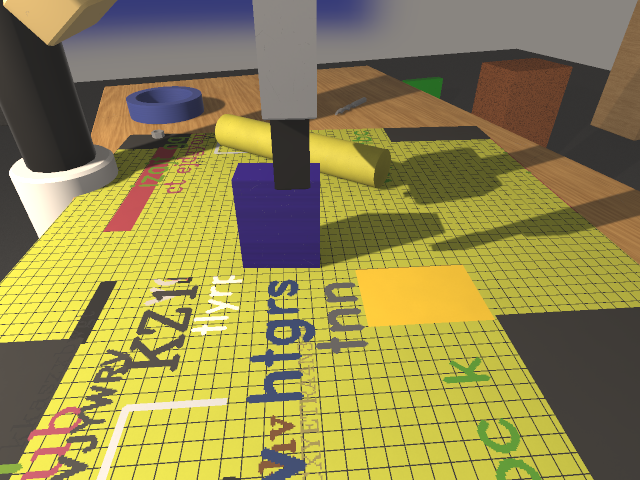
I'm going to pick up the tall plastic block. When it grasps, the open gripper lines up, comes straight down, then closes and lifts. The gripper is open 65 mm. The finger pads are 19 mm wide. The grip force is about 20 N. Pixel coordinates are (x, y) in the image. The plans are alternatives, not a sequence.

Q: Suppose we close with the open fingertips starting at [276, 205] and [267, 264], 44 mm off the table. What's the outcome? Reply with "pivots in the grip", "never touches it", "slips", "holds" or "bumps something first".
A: bumps something first

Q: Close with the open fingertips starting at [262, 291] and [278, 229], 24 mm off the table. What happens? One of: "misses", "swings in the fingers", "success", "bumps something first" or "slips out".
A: bumps something first

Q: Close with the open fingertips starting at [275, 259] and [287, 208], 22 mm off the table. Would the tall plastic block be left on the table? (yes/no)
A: no

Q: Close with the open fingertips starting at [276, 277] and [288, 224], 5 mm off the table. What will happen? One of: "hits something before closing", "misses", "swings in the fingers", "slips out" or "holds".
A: holds

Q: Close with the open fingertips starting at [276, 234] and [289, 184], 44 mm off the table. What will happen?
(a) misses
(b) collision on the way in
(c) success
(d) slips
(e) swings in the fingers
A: c

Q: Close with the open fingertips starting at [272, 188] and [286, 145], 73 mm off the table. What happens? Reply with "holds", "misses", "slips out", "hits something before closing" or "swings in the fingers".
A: misses

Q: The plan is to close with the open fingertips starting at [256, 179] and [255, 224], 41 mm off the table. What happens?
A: It's held firmly, and lifts cleanly.

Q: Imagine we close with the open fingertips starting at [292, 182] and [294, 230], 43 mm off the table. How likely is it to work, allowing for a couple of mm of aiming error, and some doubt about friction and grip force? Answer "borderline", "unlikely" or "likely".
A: likely

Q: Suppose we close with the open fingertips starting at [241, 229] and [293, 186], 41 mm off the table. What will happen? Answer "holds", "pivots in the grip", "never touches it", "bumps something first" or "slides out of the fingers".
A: holds
